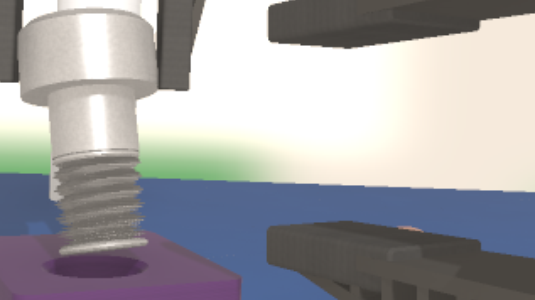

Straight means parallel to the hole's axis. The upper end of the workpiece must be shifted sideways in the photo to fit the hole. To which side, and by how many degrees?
Right, 7°

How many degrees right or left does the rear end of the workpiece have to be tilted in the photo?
7° right.

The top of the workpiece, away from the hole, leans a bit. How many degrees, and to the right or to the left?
7° to the left

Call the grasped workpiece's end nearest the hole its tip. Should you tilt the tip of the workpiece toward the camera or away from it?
away

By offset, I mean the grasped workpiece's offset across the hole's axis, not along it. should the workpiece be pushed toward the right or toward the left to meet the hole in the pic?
toward the left

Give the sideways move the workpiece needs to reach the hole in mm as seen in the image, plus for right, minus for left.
-2 mm
